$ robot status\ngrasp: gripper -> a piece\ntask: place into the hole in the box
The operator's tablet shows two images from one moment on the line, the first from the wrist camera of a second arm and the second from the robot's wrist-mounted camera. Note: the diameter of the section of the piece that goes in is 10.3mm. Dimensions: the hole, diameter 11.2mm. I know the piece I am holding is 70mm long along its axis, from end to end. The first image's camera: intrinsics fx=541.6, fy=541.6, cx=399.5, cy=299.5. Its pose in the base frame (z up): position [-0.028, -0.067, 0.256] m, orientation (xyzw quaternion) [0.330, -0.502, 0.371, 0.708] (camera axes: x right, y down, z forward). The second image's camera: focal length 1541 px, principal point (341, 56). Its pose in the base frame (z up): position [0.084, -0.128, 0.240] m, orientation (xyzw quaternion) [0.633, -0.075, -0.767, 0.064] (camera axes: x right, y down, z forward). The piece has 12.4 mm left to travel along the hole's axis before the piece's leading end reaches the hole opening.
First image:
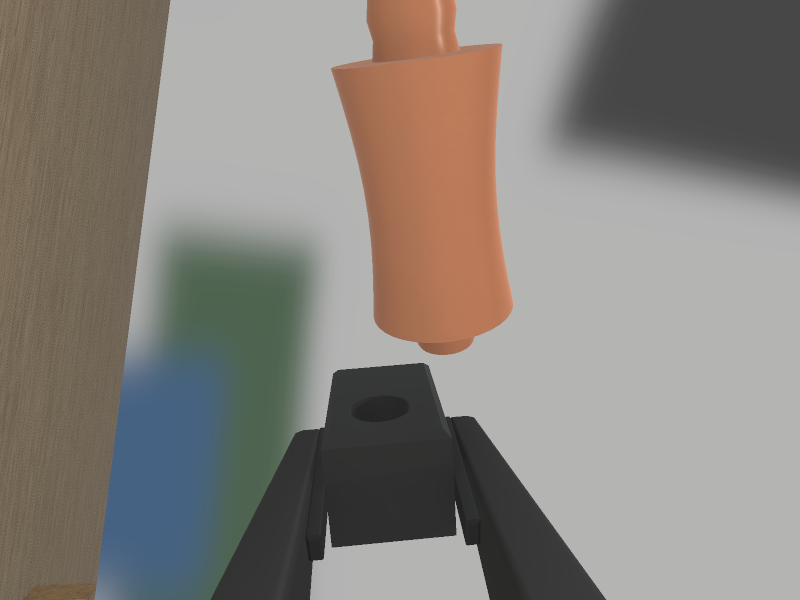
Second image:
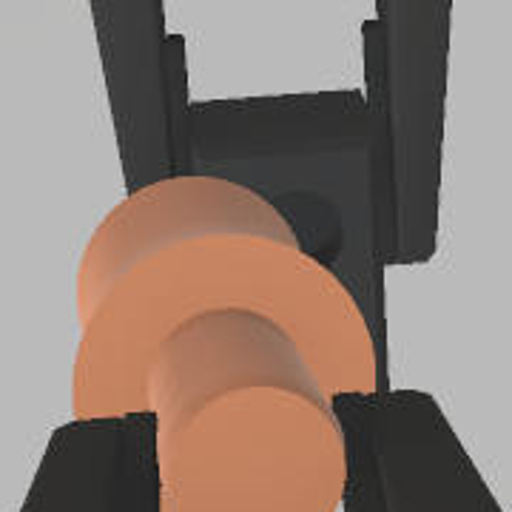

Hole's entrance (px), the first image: (379, 408)
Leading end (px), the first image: (445, 340)
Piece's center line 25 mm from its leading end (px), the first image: (431, 205)
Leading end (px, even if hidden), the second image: (188, 279)
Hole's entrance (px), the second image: (297, 234)
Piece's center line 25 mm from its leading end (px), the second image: (205, 327)
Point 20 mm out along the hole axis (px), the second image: (310, 305)
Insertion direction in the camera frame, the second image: [-0.10, -0.26, 0.96]
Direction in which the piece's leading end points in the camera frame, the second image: [-0.16, -0.04, 0.99]
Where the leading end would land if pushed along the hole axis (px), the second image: (188, 236)
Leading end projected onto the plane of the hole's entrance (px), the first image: (448, 404)
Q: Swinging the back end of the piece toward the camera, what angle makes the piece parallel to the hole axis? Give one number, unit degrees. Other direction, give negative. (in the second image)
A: -13
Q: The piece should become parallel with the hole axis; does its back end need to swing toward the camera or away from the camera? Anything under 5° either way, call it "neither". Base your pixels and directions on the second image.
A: Away
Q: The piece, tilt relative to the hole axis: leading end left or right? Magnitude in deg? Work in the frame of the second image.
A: 5° left
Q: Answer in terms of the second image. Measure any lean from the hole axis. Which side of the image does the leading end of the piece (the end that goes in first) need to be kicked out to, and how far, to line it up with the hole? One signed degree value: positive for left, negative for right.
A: -5°
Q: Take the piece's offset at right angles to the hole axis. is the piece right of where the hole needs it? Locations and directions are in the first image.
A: yes
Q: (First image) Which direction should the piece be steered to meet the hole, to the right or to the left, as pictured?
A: It should be steered to the left.
